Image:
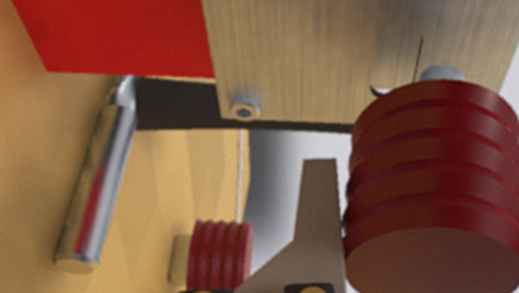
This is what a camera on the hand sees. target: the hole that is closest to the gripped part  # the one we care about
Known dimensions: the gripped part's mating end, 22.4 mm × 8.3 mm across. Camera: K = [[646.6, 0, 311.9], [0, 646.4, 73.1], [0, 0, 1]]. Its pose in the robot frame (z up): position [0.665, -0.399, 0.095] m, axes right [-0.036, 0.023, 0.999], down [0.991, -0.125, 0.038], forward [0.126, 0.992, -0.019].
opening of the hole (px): (395, 65)
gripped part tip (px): (433, 98)
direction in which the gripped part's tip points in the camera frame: [0.13, -0.78, 0.62]
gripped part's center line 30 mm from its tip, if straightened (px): (447, 254)
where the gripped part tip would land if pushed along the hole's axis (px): (430, 67)
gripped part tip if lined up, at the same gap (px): (396, 97)
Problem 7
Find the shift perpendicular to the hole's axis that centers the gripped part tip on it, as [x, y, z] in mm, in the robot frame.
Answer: [-0.1, -0.1, -6.7]
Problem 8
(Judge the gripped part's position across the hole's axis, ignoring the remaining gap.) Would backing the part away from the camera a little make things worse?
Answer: Yes
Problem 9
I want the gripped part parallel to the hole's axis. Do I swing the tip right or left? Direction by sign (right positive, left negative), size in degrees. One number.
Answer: -4.9
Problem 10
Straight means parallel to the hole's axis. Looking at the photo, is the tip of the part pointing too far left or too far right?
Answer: It's pointing too far right.
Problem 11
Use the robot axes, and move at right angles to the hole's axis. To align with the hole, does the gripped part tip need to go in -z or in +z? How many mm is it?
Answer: -z, 6.7 mm
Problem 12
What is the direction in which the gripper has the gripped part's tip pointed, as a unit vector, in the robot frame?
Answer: [-0.70, 0.71, 0.09]
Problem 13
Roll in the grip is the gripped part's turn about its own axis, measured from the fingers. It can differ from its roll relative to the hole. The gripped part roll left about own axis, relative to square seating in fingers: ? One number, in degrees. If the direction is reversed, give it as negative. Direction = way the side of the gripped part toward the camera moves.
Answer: -4.5
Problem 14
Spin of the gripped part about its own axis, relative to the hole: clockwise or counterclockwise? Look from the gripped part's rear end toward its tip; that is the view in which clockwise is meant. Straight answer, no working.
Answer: clockwise
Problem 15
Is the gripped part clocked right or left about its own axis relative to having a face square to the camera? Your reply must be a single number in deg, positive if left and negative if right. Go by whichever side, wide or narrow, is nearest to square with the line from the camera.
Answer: -12.8
